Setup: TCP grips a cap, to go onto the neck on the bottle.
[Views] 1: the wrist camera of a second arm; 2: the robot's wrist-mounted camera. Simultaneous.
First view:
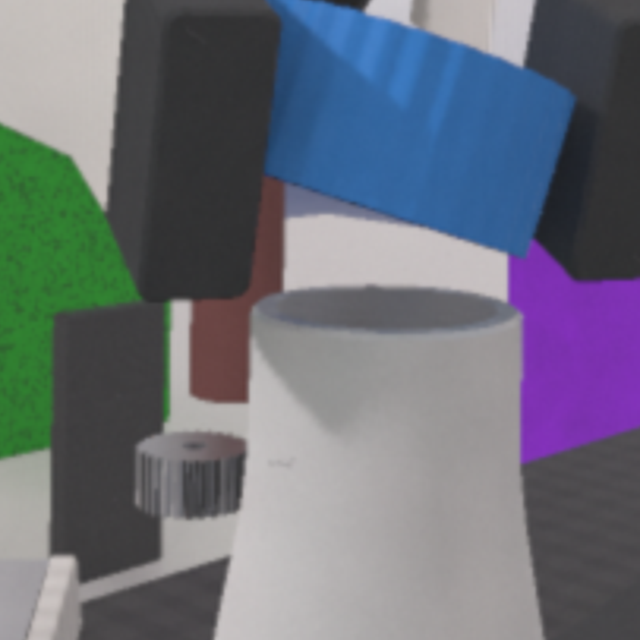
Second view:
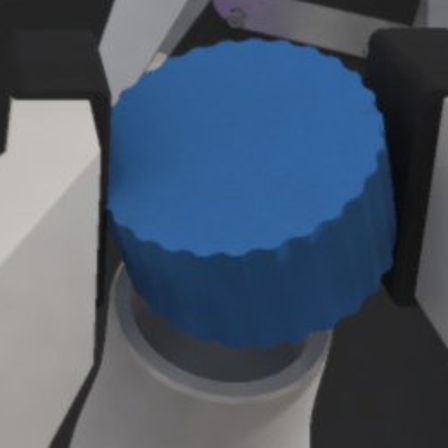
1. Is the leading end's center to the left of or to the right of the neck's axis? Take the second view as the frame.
right
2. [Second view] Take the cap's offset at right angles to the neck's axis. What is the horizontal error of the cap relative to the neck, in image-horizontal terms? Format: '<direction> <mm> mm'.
right 2.2 mm
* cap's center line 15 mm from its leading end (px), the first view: [416, 57]
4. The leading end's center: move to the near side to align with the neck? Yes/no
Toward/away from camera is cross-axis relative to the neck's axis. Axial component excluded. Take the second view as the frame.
yes
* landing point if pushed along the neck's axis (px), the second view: [243, 287]
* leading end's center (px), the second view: [255, 230]
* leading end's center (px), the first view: [367, 208]
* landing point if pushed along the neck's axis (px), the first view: [365, 313]
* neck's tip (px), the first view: [386, 307]
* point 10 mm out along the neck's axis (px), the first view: [389, 204]
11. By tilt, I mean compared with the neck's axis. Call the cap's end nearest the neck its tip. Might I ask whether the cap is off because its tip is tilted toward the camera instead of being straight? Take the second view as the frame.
No
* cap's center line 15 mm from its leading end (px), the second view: [231, 142]
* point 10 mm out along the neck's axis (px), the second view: [231, 248]
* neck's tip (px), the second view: [220, 304]
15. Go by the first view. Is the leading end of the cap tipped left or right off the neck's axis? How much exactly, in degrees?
left, 17 degrees
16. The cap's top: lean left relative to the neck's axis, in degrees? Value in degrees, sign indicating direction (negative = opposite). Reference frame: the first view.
-17
